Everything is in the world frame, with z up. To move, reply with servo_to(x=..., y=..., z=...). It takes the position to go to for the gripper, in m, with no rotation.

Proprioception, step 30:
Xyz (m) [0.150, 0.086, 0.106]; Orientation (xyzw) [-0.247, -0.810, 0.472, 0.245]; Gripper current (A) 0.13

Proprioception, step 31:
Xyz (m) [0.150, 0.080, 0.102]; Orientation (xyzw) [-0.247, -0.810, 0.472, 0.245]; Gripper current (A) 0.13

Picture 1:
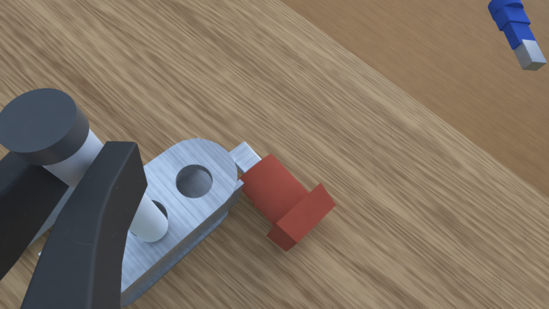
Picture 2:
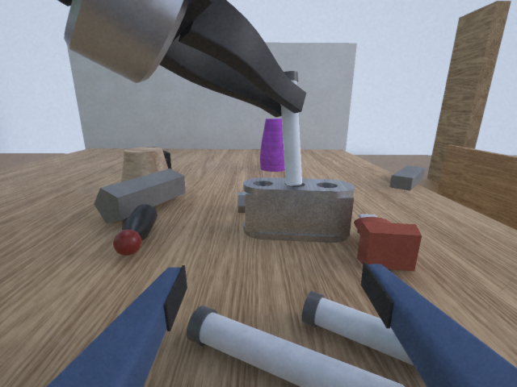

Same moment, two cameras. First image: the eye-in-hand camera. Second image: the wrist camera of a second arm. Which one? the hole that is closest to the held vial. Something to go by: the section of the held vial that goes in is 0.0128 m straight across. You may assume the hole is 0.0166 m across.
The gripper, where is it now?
[0.150, 0.080, 0.102]
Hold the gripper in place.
servo_to(x=0.150, y=0.080, z=0.102)
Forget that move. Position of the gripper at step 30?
[0.150, 0.086, 0.106]
